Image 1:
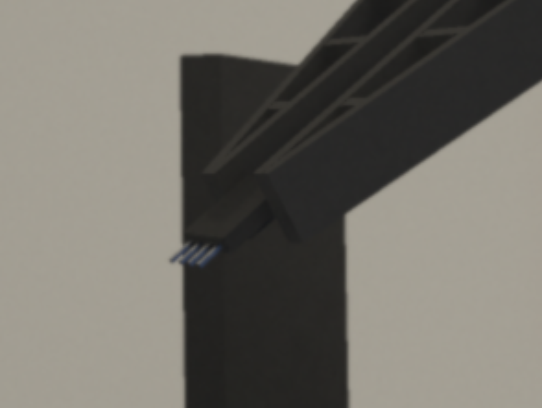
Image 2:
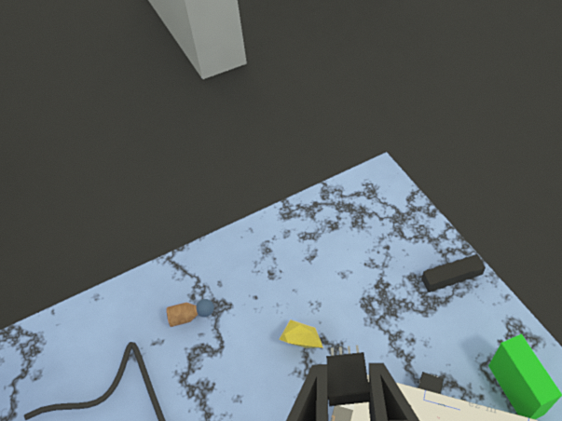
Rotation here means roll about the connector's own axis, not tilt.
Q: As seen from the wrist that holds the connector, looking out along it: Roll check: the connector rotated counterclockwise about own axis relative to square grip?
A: Yes
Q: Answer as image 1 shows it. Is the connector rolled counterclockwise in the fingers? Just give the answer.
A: No
